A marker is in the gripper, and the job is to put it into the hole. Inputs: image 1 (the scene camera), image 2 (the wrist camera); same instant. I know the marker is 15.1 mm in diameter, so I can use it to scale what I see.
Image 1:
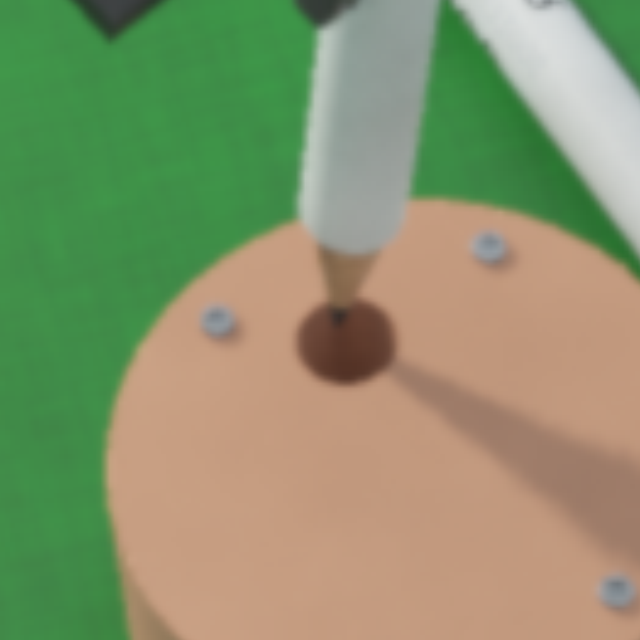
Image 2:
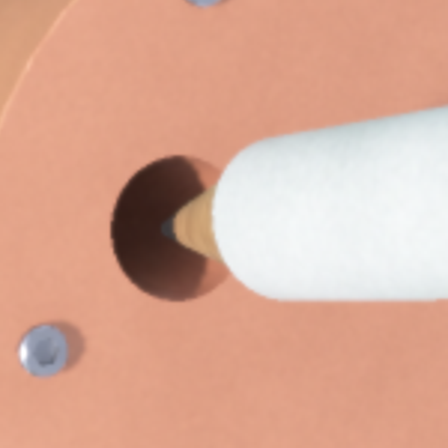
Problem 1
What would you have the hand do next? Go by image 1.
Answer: Swing the marker's back end 7 deg left, pivoting on its leading end. Shift the marker 1 mm right and 2 mm closer to the camera. Then push it straight in.
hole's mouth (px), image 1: [346, 341]
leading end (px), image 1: [337, 322]
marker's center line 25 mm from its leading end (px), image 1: [351, 219]
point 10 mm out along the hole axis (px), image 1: [344, 303]
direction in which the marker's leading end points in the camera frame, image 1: [-0.09, 0.41, 0.91]
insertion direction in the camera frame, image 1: [0.03, 0.38, 0.93]
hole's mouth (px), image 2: [178, 228]
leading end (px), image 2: [167, 228]
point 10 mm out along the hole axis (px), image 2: [215, 236]
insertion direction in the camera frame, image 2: [-0.32, 0.05, 0.95]
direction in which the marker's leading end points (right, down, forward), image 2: [-0.36, 0.16, 0.92]
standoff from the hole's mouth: 2 mm
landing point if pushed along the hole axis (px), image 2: [159, 227]
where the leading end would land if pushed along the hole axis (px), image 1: [337, 331]
